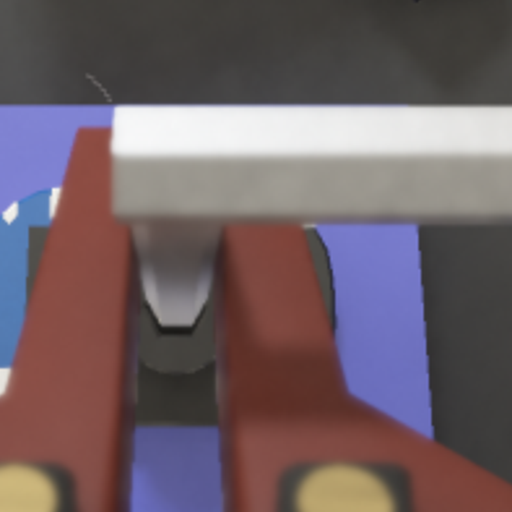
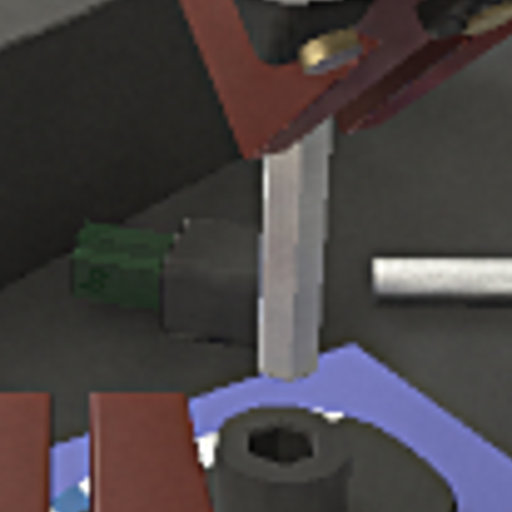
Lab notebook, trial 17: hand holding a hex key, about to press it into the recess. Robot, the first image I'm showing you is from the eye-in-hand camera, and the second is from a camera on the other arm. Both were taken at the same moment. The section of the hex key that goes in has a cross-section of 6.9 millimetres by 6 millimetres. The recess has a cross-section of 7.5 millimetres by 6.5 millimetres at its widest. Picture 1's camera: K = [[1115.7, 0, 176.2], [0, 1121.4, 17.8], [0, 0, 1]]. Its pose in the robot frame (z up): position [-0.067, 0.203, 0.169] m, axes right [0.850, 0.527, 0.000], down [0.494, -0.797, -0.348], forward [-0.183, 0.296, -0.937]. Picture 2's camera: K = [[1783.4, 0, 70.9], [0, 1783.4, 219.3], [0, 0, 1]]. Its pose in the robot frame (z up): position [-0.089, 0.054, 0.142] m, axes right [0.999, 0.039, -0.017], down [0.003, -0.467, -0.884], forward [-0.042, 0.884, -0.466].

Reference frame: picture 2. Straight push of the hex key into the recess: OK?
Yes. It's lined up and straight, so slide it straight in.
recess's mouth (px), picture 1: [176, 307]
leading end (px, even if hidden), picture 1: [176, 298]
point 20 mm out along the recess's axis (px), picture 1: [176, 286]
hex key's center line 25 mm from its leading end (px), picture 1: [176, 268]
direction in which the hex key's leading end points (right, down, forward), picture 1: [0.00, 0.34, 0.94]
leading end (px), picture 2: [286, 367]
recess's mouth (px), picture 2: [282, 442]
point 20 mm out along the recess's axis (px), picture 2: [290, 283]
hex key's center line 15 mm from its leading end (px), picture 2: [292, 244]
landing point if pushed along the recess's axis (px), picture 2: [283, 442]
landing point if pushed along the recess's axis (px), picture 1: [176, 307]
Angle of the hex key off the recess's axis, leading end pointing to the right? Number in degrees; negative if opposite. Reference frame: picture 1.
0
